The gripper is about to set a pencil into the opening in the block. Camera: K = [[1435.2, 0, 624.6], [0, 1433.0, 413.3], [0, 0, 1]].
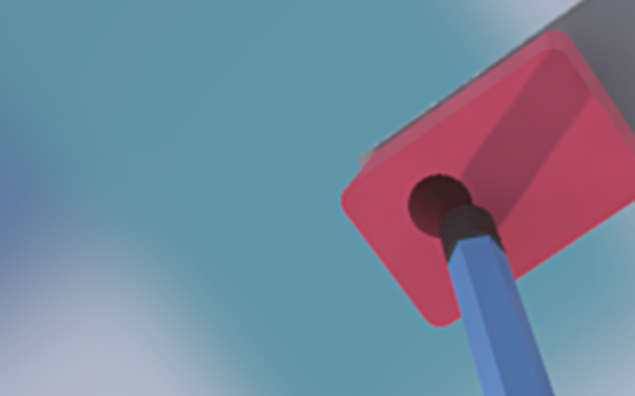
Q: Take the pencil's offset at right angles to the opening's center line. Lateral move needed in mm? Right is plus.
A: -4.2 mm

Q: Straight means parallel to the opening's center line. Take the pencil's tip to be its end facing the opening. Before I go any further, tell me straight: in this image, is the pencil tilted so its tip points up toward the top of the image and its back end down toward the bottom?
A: Yes

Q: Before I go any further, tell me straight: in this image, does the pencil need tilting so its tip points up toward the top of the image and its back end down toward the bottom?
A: No

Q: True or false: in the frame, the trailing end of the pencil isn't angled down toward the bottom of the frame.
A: False

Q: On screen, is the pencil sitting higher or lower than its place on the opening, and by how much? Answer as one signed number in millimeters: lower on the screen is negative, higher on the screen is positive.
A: -3.1 mm

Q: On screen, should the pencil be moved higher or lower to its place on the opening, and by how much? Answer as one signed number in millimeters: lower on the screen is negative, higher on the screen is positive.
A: +3.1 mm

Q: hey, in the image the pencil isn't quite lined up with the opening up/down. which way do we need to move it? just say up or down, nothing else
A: up

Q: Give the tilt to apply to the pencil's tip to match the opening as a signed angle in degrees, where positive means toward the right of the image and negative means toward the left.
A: +12°
